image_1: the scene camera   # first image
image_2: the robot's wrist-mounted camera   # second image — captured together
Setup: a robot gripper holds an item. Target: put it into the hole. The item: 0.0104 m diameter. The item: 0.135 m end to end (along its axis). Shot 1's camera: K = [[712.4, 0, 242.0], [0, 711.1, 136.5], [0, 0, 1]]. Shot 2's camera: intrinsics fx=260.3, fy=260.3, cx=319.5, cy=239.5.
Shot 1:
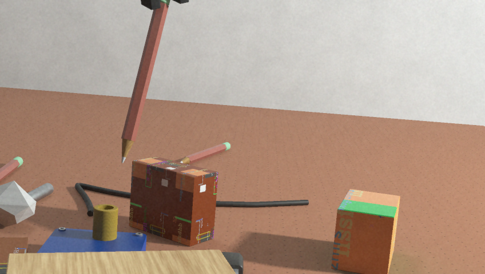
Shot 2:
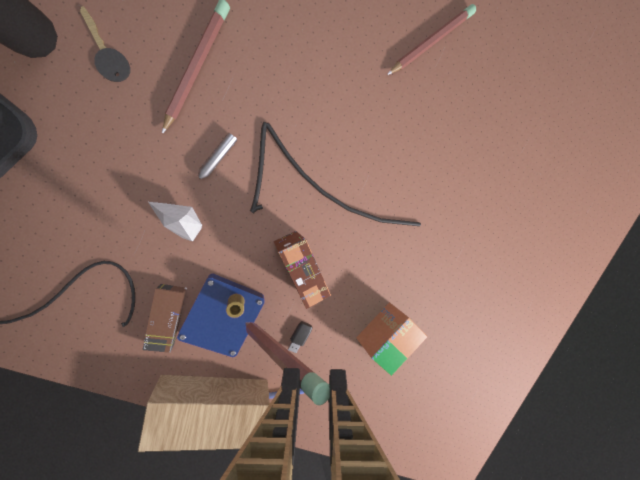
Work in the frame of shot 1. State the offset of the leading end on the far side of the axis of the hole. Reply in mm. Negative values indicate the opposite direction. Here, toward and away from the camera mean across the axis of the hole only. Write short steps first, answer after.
Shot 1: leading end at (122, 162), hole at (105, 207)
Shot 2: leading end at (246, 323), hole at (235, 309)
Let g be the gap along the axis, d the offset away from shot 1's camera, and s the offset to the right in shot 1
s ≈ 10.2 mm
In shot 1 it looks 32.3 mm out along the axis: 0.96 g + 0.28 d = 32.3
In shot 2 it looks 11.1 mm out along the axis: 0.42 g - 0.89 d + 0.18 s = 11.1
Solving: g = 32.2 mm, d = 4.8 mm
Final answer: +4.8
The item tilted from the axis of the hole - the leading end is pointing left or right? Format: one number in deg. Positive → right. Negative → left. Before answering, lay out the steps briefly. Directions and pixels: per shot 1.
Leading end at (122, 162)
50 mm back along its center line: (138, 96)
If it were straight, that would be at (125, 94)
The difference has a component of 13.8 px right
At about 1.41 px/mm, that's 13.8 / 1.41 = 9.8 mm
Its rear end leans asin(9.8 / 50) = 11° that way, so its leading end points left
Final answer: -11
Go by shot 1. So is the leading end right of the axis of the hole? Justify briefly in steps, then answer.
Leading end at (122, 162), hole at (105, 207)
Gap along the axis ≈ 32.3 mm
Pushed straight in, it lands at (120, 206)
Its miss has a component of 14.3 px right
Scale that way ≈ 1.4 px/mm
Offset = 14.3 / 1.4 = 10.2 mm
Final answer: Yes
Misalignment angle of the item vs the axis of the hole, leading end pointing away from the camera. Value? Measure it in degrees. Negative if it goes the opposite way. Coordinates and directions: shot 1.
-16
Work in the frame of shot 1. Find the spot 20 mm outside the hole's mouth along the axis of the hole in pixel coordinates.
(107, 180)
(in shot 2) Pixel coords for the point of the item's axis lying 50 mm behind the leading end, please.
(263, 339)
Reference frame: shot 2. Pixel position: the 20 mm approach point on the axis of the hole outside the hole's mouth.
(233, 319)
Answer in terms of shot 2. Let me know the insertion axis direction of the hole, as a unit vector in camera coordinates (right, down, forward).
[-0.26, -0.18, 0.95]
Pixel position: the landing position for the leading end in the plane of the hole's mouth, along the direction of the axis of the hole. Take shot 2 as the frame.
(246, 307)
